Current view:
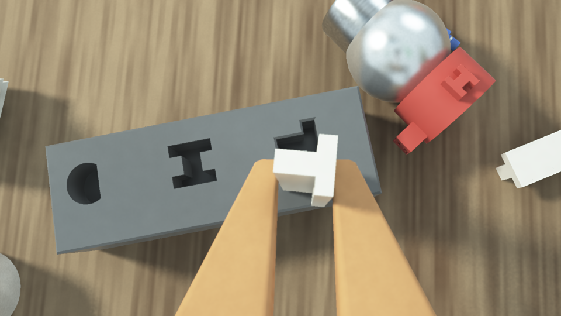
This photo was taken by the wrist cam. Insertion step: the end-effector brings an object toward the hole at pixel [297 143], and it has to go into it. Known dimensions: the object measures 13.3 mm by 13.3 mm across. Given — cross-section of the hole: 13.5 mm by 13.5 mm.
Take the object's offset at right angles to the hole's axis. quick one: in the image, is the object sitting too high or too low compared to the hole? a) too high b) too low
b

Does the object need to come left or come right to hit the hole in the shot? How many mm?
Left, 2.2 mm

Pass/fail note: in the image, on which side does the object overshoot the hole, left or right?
Right

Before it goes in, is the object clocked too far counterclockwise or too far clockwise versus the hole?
clockwise

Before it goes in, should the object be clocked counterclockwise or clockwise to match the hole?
counterclockwise
